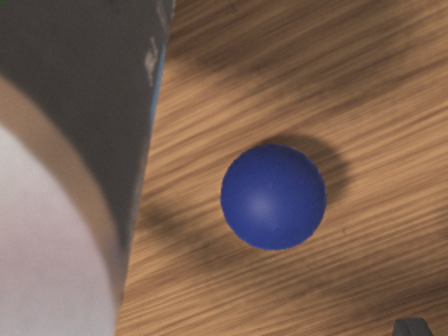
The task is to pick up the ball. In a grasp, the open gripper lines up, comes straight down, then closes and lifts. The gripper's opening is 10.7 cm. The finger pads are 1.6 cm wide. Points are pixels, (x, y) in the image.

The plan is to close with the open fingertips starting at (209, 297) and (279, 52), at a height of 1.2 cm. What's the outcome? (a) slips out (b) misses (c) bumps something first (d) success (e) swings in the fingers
d
